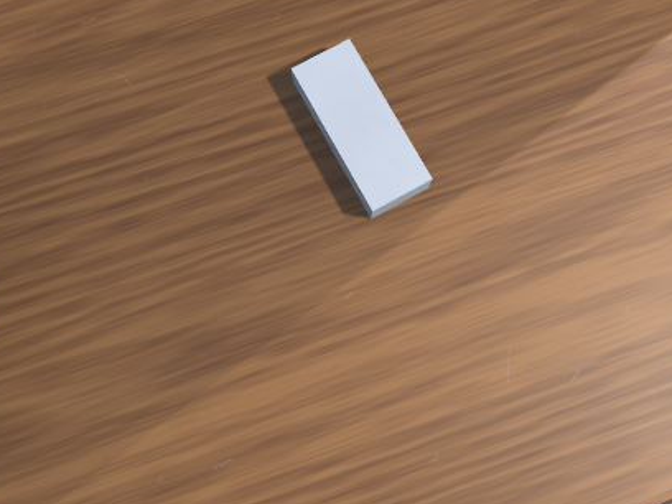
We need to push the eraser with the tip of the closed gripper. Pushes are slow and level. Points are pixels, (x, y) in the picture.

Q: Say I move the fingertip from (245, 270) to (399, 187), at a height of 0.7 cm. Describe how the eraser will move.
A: It slides, and turns counterclockwise by about 40° (seen from above).
